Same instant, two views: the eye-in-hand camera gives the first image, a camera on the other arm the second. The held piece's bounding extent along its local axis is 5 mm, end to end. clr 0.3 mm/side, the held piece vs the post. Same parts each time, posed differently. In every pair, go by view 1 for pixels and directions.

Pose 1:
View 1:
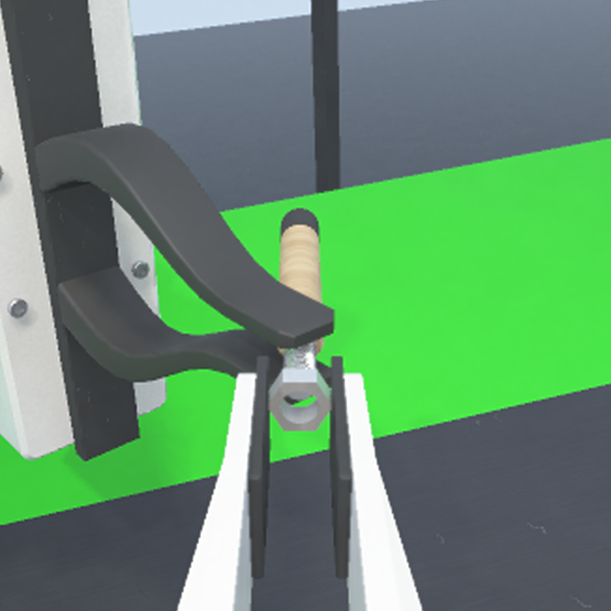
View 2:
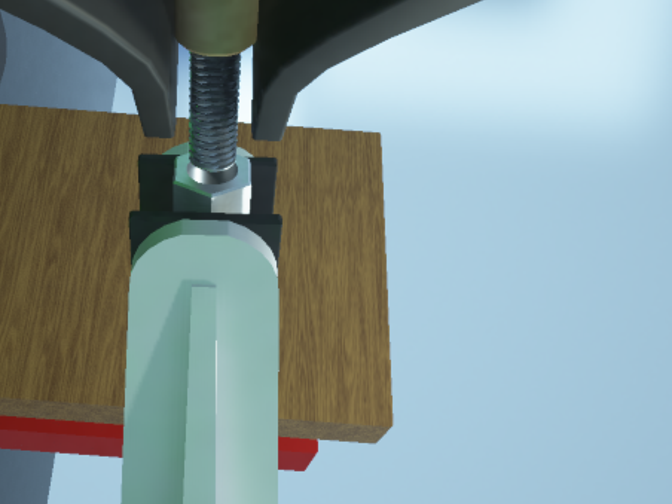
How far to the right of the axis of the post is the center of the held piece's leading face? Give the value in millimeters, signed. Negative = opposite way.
0.0
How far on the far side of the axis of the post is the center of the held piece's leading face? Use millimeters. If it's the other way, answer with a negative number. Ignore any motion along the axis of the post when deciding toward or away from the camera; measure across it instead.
0.0
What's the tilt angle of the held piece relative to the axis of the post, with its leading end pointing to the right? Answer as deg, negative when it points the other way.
0.0
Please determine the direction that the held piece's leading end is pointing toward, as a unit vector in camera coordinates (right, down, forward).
[0.00, -0.54, 0.84]

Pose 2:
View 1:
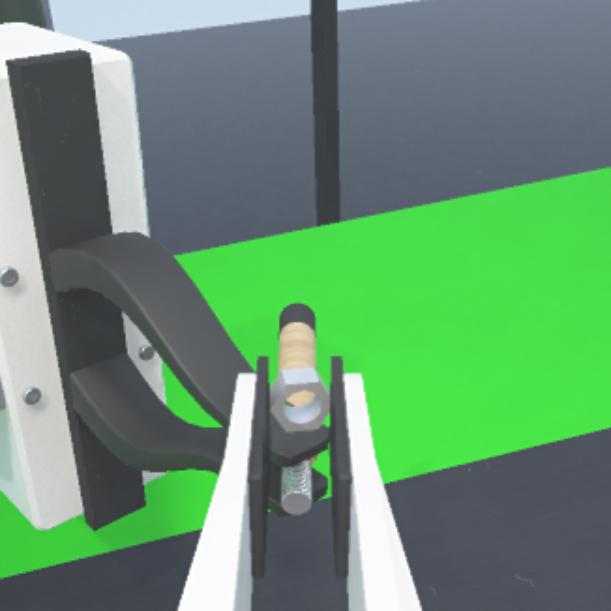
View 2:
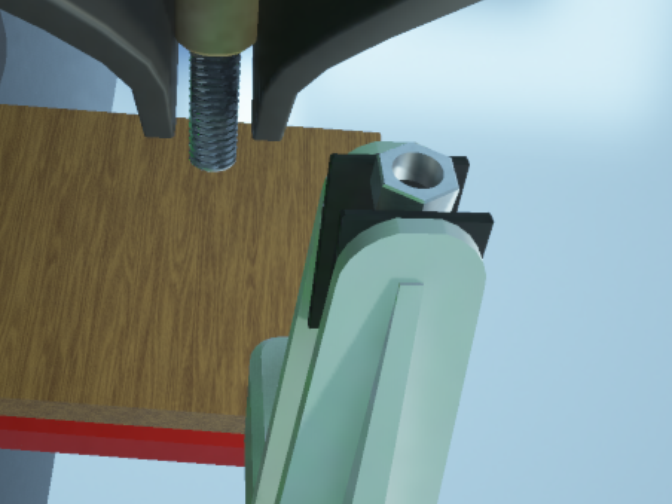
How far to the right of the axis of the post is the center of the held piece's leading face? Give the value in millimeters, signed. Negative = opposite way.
+0.1
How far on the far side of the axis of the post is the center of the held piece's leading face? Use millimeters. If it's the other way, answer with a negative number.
-25.8
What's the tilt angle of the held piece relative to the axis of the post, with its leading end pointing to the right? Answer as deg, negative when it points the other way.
-9.6
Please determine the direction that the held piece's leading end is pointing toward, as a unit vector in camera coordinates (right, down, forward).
[-0.17, -0.55, 0.82]

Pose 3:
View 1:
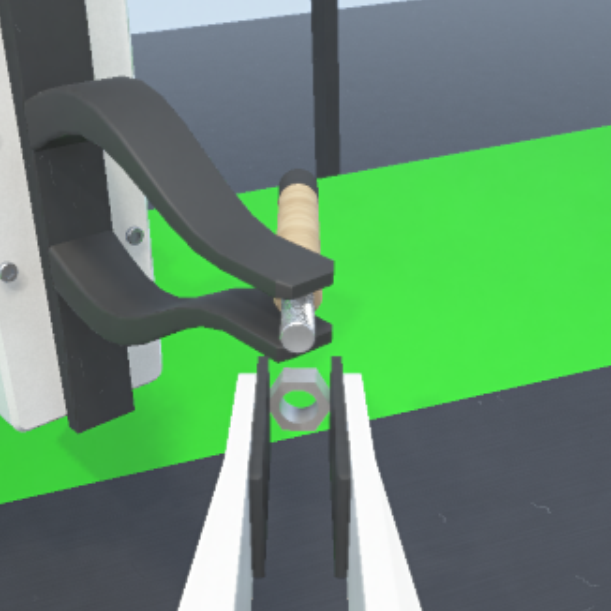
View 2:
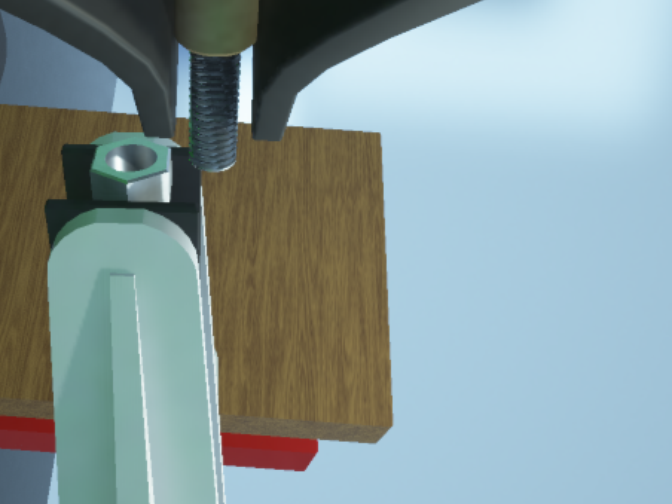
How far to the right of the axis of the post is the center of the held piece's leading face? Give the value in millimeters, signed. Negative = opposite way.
+0.5
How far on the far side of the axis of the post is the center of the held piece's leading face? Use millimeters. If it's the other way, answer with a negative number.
+10.2
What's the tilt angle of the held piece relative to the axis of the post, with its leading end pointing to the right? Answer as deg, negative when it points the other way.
+3.1
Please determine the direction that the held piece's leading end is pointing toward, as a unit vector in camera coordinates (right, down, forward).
[0.05, -0.52, 0.85]
